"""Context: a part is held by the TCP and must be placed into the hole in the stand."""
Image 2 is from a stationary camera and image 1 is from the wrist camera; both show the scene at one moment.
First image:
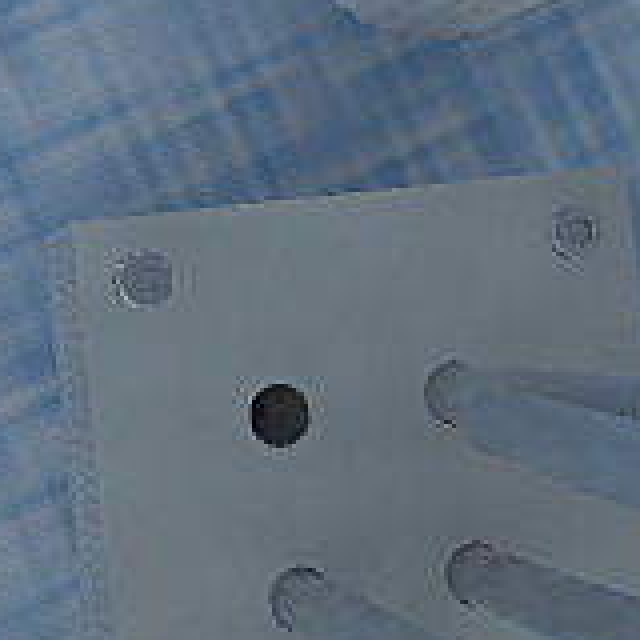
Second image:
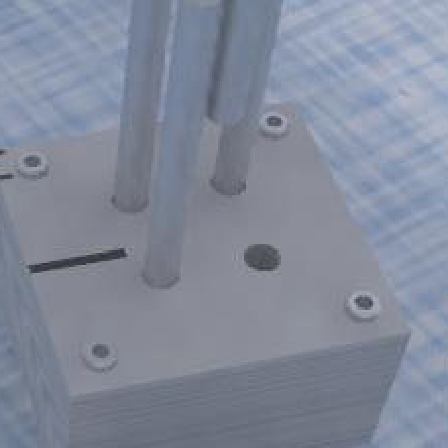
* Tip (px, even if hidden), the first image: (493, 421)
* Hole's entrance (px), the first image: (279, 415)
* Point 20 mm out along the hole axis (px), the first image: (336, 426)
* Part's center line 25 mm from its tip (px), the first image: (620, 459)
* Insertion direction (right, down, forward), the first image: [-0.16, 0.09, 0.98]
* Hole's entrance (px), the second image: (262, 257)
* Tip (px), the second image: (223, 117)
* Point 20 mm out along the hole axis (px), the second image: (287, 151)
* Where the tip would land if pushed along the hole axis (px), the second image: (196, 266)
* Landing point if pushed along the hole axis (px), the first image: (391, 407)

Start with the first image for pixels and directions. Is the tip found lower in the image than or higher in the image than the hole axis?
Higher

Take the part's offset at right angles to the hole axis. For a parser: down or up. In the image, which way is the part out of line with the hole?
up

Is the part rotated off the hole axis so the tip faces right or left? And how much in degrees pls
Right, 1°

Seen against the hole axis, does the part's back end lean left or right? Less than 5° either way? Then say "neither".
neither

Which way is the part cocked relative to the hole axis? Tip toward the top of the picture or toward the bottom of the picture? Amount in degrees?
Up, 3°
